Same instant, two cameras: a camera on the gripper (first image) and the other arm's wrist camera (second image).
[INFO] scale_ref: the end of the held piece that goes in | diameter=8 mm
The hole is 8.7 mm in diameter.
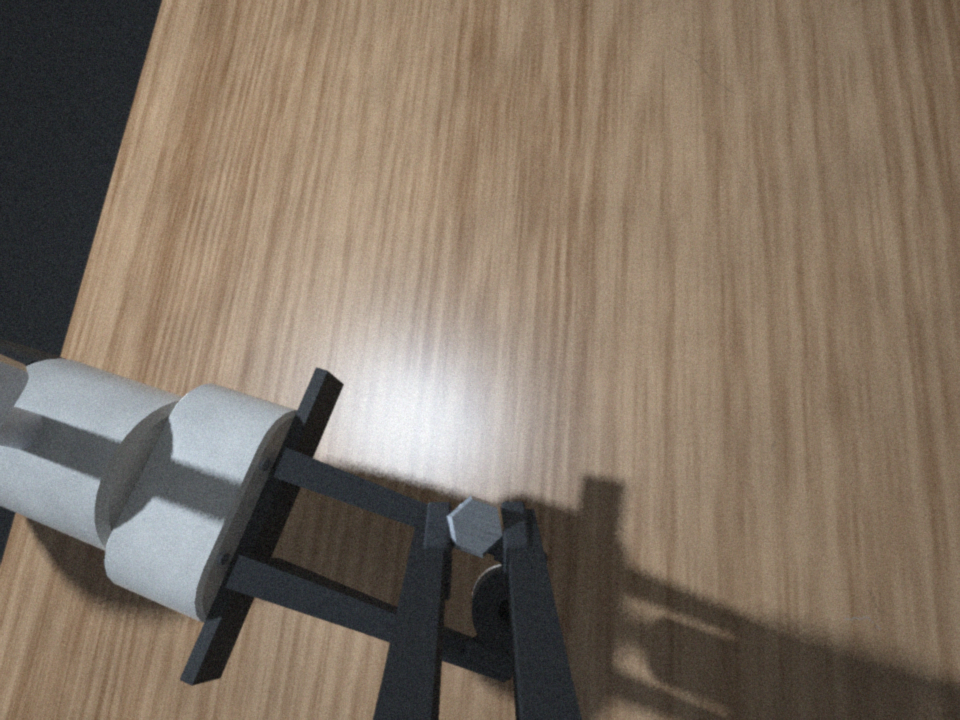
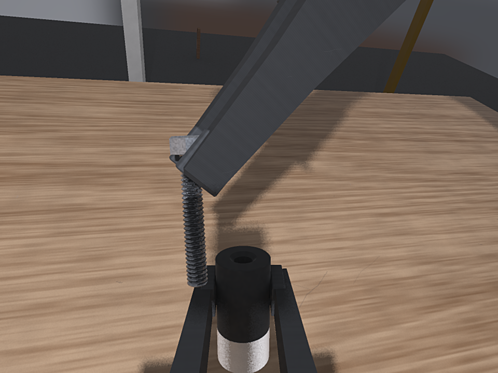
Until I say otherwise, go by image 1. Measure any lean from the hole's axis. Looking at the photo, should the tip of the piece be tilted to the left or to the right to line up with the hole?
To the right.
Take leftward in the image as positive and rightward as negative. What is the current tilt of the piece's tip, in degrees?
6.0°
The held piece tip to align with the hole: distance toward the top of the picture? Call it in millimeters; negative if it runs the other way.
-24
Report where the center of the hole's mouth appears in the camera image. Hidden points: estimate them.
[512, 612]
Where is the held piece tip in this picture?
[457, 531]
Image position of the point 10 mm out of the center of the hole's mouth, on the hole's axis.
[514, 616]
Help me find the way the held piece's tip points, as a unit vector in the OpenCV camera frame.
[-0.12, 0.29, 0.95]
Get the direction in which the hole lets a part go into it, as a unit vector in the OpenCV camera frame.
[-0.01, 0.29, 0.96]
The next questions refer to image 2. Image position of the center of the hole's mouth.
[243, 257]
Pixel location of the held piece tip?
[197, 283]
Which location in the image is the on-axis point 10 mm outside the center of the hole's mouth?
[243, 236]
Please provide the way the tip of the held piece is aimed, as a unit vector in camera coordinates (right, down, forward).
[0.03, 0.99, 0.14]
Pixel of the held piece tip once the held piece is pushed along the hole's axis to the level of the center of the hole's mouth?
[197, 286]
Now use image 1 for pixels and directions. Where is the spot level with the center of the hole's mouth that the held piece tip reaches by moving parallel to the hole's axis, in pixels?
[457, 531]
